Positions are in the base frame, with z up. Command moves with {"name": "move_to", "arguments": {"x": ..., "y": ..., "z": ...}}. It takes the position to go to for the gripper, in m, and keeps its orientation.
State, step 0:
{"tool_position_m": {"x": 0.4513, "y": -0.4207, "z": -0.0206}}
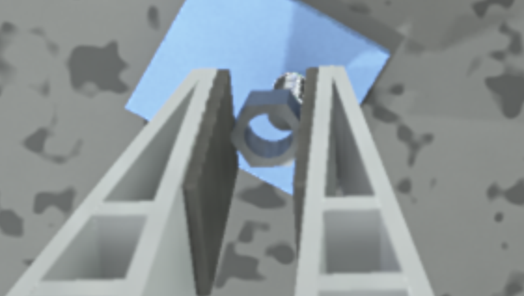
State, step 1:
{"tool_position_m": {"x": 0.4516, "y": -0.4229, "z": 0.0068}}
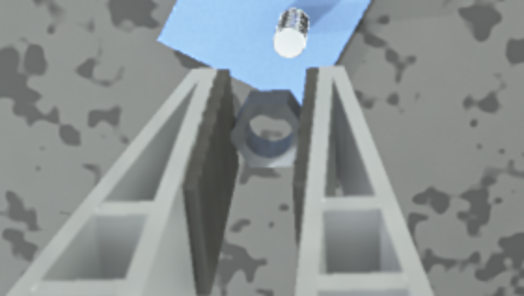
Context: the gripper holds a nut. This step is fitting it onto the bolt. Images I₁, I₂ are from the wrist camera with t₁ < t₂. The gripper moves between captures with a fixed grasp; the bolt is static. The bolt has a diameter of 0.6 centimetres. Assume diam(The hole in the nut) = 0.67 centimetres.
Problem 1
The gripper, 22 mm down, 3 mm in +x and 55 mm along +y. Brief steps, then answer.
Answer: Now at {"x": 0.4516, "y": -0.4229, "z": 0.0068}
Move by {"x": 0.0030, "y": 0.0550, "z": -0.0220}
x: 0.4516 + 0.0030 = 0.4546
y: -0.4229 + 0.0550 = -0.3679
z: 0.0068 - 0.0220 = -0.0152
=> {"name": "move_to", "arguments": {"x": 0.4546, "y": -0.3679, "z": -0.0152}}
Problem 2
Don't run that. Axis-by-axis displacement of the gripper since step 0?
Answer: {"x": 0.0003, "y": -0.0022, "z": 0.0274}
